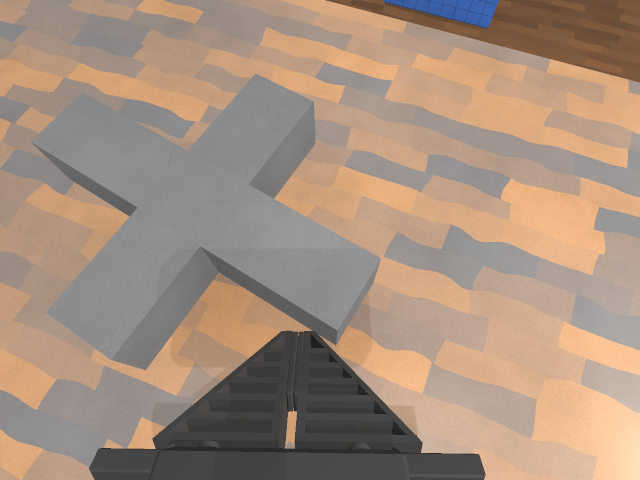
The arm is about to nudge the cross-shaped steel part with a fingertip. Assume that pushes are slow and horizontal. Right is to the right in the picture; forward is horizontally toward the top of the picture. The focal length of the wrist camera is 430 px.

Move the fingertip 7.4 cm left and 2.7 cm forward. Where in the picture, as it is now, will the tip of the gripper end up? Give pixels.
(96, 264)

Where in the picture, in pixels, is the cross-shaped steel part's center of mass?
(203, 213)

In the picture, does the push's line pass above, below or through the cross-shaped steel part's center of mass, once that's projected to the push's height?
Below it

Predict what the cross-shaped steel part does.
It slides, and turns clockwise by about 25° (seen from above).

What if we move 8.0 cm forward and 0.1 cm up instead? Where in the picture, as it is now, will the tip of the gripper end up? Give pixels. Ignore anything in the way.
(302, 141)

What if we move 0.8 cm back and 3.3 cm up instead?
(289, 348)

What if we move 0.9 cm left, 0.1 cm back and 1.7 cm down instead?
(277, 351)
